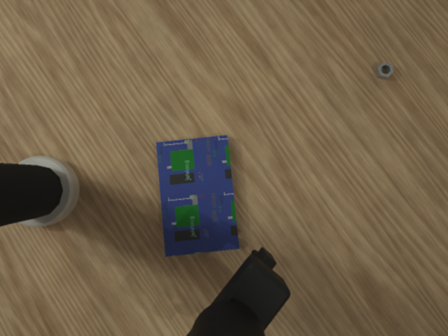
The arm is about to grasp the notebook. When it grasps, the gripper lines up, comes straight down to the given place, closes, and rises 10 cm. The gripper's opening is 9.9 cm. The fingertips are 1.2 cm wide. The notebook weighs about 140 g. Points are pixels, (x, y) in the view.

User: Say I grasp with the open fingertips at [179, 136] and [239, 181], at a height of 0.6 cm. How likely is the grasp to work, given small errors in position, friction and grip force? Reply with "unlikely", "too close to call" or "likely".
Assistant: unlikely
